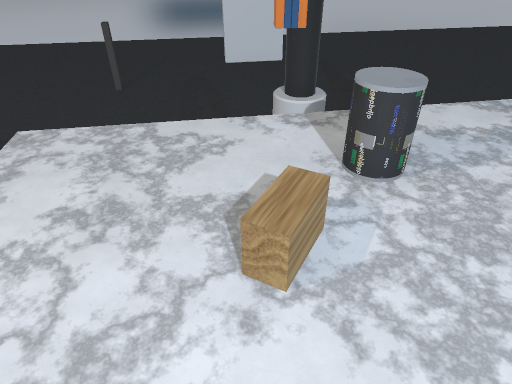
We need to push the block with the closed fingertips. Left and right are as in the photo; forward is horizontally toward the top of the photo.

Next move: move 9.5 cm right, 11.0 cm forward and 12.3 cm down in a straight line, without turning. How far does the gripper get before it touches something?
About 14.6 cm
